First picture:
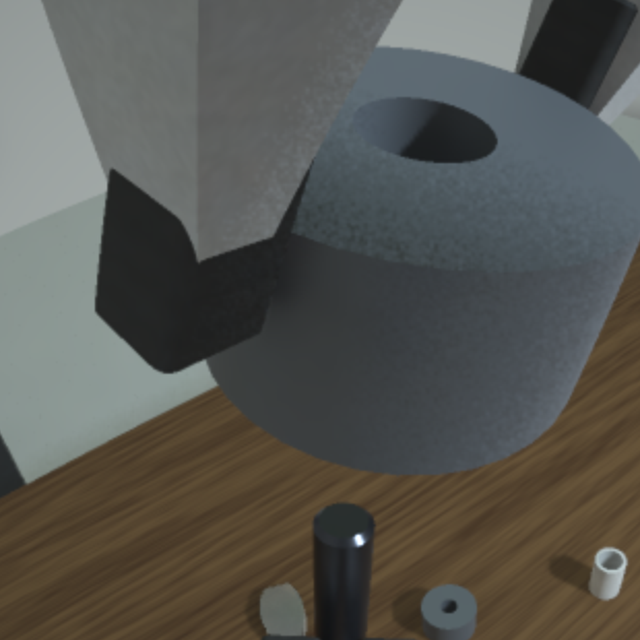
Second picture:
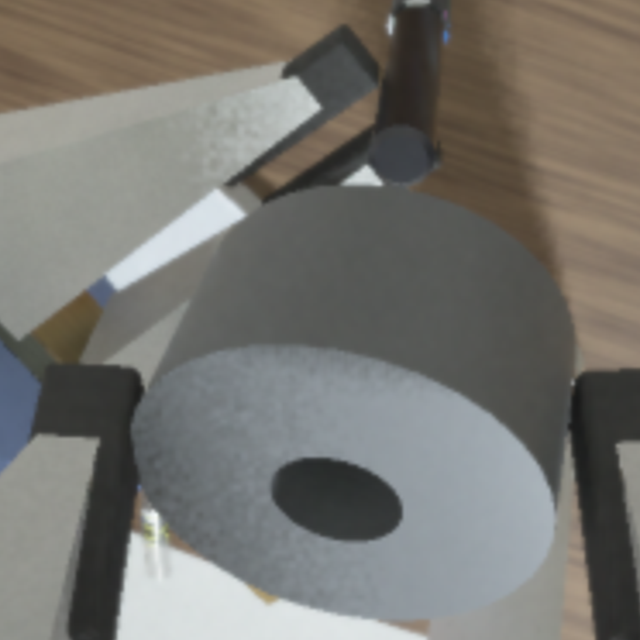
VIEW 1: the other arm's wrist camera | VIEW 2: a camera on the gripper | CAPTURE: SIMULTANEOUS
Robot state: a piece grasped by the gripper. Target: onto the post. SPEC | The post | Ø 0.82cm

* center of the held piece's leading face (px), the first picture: [391, 320]
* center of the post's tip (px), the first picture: [344, 520]
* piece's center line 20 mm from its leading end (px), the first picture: [422, 142]
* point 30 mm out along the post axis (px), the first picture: [350, 315]
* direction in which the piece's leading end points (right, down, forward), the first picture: [-0.08, 0.61, 0.79]
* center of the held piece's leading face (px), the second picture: [386, 335]
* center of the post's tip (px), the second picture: [401, 159]
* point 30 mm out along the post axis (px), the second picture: [383, 287]
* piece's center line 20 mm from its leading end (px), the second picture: [339, 489]
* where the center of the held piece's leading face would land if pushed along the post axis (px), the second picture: [403, 195]
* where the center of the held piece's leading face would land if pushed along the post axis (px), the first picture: [376, 536]
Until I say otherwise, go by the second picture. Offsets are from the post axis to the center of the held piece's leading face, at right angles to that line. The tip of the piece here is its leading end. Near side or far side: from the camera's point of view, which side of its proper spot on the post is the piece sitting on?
Far side
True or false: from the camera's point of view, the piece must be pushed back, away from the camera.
False
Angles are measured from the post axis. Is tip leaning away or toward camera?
toward
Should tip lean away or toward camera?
away
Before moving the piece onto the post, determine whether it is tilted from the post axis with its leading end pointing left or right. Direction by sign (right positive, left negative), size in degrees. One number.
+7
